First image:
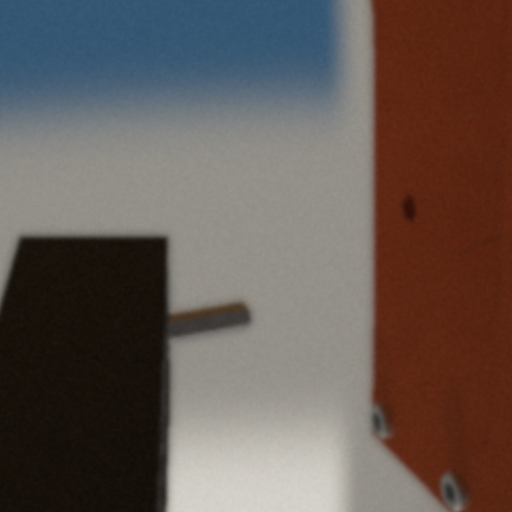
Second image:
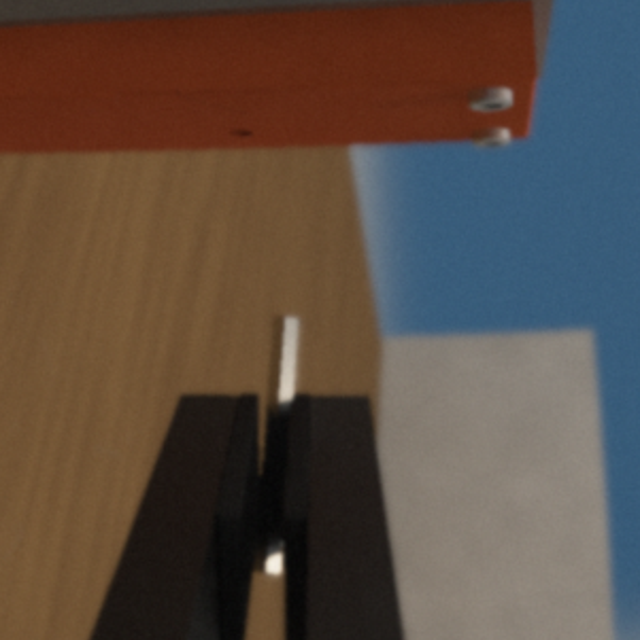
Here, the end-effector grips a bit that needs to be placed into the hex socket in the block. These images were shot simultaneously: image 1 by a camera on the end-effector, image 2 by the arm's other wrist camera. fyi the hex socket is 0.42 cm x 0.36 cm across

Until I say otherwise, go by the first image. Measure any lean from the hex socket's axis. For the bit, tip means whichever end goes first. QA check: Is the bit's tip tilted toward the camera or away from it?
The tip is tilted 7° away from the camera.
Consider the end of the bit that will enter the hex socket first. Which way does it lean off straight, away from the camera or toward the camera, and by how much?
Away from the camera, 7°
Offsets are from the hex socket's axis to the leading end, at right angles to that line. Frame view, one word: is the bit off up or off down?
down
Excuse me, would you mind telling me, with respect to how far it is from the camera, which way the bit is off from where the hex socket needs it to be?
Too near the camera
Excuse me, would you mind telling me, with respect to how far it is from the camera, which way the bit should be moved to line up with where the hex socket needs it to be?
Farther from the camera
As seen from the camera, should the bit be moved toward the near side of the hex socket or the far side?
far
